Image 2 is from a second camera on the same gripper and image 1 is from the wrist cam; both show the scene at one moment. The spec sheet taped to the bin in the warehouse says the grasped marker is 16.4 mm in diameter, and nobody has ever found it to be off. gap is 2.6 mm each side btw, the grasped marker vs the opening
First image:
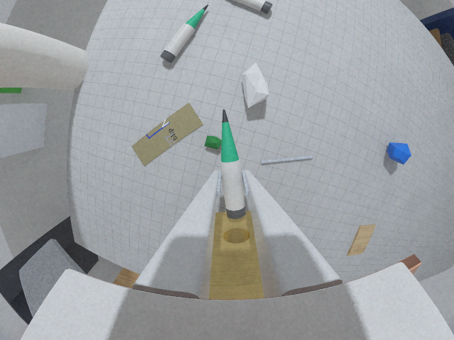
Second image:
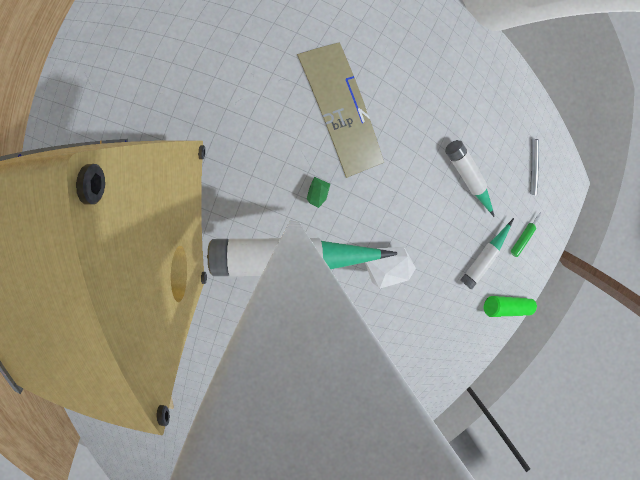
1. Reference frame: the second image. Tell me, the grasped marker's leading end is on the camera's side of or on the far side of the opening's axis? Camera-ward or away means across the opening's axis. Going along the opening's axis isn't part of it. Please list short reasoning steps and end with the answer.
The second image: leading end at (210, 257), opening at (179, 274)
The first image: leading end at (236, 214), opening at (236, 235)
Let g be the gap along the axis, d the offset away from the second image's camera, and s the offset downward in the second image
s ≈ -7.5 mm
In the second image it looks 13.6 mm out along the axis: 0.95 g + 0.3 d + 0.01 s = 13.6
In the first image it looks 0.6 mm across the axis (right is positive): 0.47 d + 0.88 s = 0.6
Solving: g = 9.6 mm, d = 15.3 mm
Answer: far side
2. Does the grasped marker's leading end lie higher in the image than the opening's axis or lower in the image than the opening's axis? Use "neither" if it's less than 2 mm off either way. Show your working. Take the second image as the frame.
Leading end at (210, 257), opening at (179, 274)
Gap along the axis ≈ 9.6 mm
Pushed straight in, it lands at (190, 256)
Its miss has a component of 18.2 px up in the image
Scale that way ≈ 2.44 px/mm
Offset = 18.2 / 2.44 = 7.5 mm
Answer: higher
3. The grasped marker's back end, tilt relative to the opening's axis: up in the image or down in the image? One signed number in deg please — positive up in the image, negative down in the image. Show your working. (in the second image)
Leading end at (210, 257)
50 mm back along its center line: (323, 255)
If it were straight, that would be at (322, 261)
The difference has a component of 5.6 px up in the image
At about 2.21 px/mm, that's 5.6 / 2.21 = 2.5 mm
Its back end leans asin(2.5 / 50) = 3° that way, so its leading end points down in the image
Answer: 3
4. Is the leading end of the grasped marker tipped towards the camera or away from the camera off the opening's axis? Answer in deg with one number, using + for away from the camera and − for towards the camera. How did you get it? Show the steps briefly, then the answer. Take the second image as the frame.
Leading end at (210, 257)
50 mm back along its center line: (323, 255)
If it were straight, that would be at (322, 261)
The difference has a component of 1.1 px towards the camera
At about 0.56 px/mm, that's 1.1 / 0.56 = 2.0 mm
Its back end leans asin(2.0 / 50) = 2° that way, so its leading end points away from the camera
Answer: 2
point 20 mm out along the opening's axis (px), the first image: (235, 213)
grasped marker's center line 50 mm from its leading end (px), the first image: (229, 157)
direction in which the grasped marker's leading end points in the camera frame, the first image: [0.12, 0.96, 0.25]
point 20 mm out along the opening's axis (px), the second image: (229, 276)
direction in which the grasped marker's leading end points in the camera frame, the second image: [-0.98, 0.01, -0.20]
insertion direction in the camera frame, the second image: [-0.97, -0.05, -0.24]
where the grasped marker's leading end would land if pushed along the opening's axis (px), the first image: (236, 224)
